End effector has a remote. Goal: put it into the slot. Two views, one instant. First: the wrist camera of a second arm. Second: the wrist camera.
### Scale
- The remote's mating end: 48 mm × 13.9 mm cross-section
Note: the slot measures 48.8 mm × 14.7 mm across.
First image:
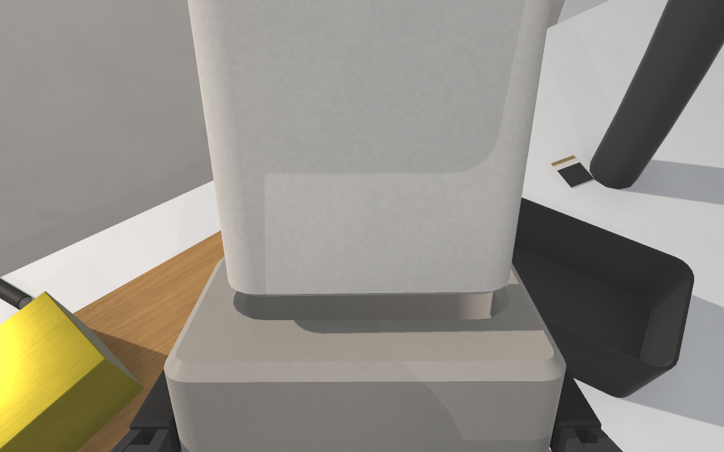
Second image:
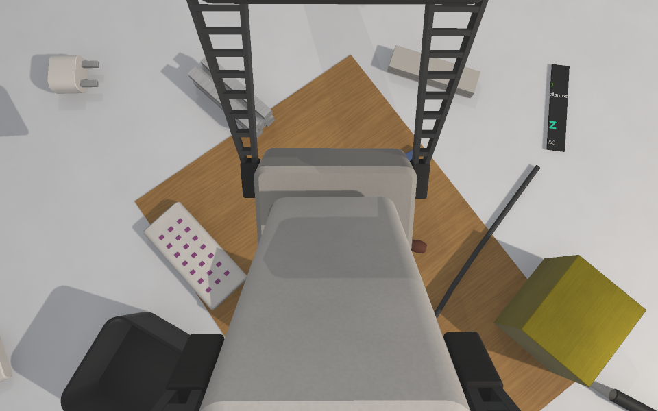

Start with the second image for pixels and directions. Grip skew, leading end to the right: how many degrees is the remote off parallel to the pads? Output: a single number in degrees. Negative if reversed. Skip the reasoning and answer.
0

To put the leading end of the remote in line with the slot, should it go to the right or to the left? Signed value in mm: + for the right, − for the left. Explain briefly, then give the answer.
Leading end at [333, 212], slot at [331, 219]
Gap along the axis ≈ 7.0 mm
Pushed straight in, it lands at [333, 206]
Its miss has a component of 1.5 px to the right
Scale that way ≈ 2.46 px/mm
Offset = 1.5 / 2.46 = 0.6 mm
=> -0.6

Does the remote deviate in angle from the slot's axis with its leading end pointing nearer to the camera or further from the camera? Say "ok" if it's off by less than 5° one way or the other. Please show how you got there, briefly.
Leading end at [333, 212]
50 mm back along its center line: [333, 275]
If it were straight, that would be at [334, 279]
The difference has a component of 4.1 px nearer to the camera
At about 3.02 px/mm, that's 4.1 / 3.02 = 1.4 mm
Its back end leans asin(1.4 / 50) = 2° that way, so its leading end points further from the camera
=> ok

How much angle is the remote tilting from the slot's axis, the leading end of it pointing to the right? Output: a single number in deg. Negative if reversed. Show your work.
Leading end at [333, 212]
50 mm back along its center line: [333, 275]
If it were straight, that would be at [334, 279]
The difference has a component of 0.6 px to the left
At about 3.47 px/mm, that's 0.6 / 3.47 = 0.2 mm
Its back end leans asin(0.2 / 50) = 0° that way
=> 0

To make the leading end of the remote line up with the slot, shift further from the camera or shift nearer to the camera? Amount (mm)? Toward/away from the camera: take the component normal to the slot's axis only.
further, 5.9 mm

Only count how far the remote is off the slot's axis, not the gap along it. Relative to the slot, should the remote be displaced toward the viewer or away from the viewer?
Away from the viewer
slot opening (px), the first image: [371, 292]
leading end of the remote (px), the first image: [368, 276]
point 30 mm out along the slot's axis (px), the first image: [371, 139]
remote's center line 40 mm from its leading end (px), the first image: [369, 34]
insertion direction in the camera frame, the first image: [0.01, 0.90, 0.43]
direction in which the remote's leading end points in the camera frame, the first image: [0.00, 0.89, 0.45]
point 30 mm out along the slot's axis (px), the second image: [332, 253]
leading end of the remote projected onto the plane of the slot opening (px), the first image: [368, 309]

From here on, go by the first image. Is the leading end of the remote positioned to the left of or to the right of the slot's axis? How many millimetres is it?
left, 0.4 mm
